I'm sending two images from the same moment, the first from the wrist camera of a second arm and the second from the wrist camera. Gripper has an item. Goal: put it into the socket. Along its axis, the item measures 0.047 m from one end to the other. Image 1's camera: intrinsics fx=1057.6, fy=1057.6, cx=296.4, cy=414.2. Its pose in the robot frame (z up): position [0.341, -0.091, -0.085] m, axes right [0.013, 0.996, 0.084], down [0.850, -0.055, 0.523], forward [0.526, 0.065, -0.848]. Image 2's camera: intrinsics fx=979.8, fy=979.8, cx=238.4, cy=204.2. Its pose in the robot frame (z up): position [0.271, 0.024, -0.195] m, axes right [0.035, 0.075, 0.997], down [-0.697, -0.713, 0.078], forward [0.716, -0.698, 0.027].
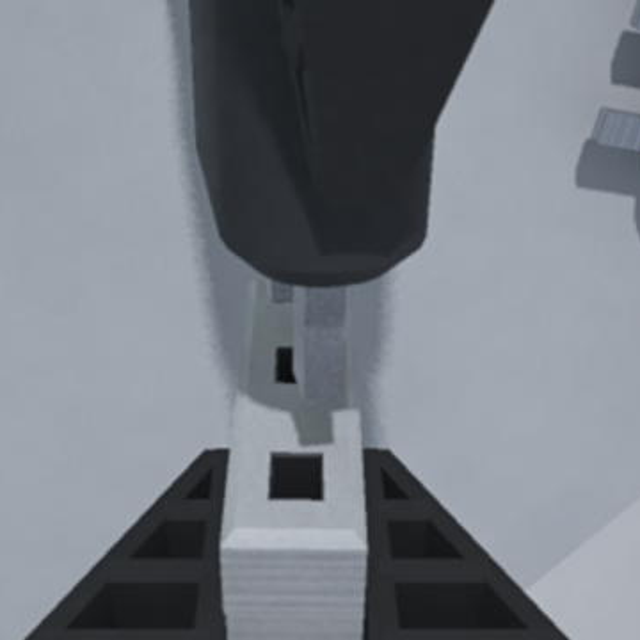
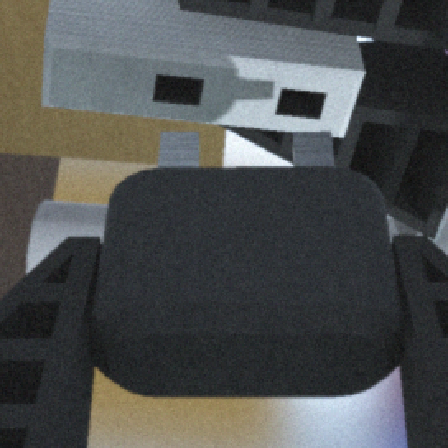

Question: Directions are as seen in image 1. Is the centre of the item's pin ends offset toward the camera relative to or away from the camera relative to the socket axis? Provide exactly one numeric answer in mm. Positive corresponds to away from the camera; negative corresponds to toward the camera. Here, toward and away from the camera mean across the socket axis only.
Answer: -0.4
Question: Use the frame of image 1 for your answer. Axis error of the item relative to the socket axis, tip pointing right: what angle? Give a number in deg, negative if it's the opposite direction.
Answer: 0
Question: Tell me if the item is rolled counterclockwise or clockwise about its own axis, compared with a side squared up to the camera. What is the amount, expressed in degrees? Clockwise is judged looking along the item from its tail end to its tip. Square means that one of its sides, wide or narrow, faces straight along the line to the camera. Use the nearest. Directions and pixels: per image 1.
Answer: counterclockwise, 10°
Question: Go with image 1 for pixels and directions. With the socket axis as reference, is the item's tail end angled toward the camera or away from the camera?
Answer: away
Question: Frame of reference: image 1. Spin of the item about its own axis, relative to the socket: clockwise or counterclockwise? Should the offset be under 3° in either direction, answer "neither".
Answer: counterclockwise
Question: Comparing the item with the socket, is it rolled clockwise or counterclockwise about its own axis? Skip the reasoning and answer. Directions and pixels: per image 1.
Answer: counterclockwise
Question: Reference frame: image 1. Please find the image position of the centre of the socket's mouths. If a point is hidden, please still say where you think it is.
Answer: [297, 416]
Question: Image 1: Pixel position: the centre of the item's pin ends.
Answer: [299, 336]
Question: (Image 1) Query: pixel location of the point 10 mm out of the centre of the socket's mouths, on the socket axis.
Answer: [298, 345]
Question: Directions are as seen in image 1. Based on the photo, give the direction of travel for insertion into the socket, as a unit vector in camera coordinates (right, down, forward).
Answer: [0.00, 0.80, 0.59]
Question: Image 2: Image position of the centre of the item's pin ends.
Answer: [246, 139]
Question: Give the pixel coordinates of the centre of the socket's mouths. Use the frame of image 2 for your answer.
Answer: [240, 97]
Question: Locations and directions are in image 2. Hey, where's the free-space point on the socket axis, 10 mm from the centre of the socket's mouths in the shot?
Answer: [243, 133]
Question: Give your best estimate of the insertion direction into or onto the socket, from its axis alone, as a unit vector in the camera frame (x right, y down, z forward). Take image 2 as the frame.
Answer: [-0.05, -0.70, 0.72]
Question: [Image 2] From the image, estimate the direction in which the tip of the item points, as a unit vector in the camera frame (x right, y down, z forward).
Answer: [0.00, -0.69, 0.73]
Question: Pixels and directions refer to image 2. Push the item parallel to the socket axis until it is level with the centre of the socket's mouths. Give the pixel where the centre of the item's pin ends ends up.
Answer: [242, 96]
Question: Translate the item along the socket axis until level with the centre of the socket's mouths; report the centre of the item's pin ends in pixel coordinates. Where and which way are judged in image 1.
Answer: [299, 418]
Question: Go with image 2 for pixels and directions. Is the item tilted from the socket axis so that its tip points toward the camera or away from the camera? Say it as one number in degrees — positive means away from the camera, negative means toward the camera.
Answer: +1
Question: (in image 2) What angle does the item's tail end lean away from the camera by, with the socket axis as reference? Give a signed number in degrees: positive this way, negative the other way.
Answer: -1
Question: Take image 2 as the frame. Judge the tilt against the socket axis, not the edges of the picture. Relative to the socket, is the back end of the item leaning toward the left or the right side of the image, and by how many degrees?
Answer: Toward the left side, 3 degrees
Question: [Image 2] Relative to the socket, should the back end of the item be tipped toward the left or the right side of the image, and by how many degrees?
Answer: Toward the right side, 3 degrees
